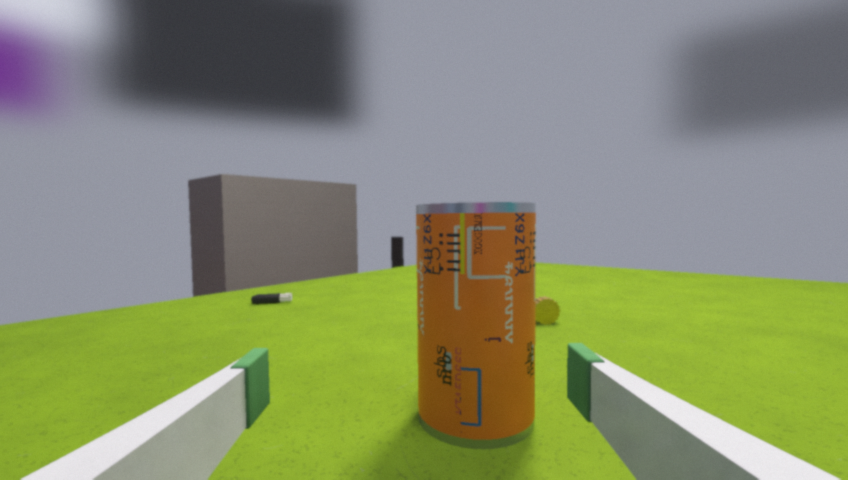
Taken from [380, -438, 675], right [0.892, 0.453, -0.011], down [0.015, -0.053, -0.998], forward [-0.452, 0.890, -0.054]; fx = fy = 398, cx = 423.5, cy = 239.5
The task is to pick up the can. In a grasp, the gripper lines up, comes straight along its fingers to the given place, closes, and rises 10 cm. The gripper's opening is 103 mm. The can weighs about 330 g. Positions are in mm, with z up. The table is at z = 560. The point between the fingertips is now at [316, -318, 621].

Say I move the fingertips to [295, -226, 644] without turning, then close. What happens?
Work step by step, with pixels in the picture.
Open fingertips: [369, 271] and [549, 269]
Their height above the table: 84 mm
Way in: clear.
The fingers overlap it by 36 mm from their tips.
Width at the pads: 65 mm
Once gripped, the pads press on it head-on.
Weight: about 330 g
Center of mass: [475, 312]
The pads can hold that.
Answer: It's held firmly, and lifts cleanly.

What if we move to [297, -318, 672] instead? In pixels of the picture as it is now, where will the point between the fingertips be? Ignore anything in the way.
[370, 226]

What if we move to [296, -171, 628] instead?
[490, 284]

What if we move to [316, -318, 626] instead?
[418, 357]

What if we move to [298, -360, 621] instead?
[290, 415]
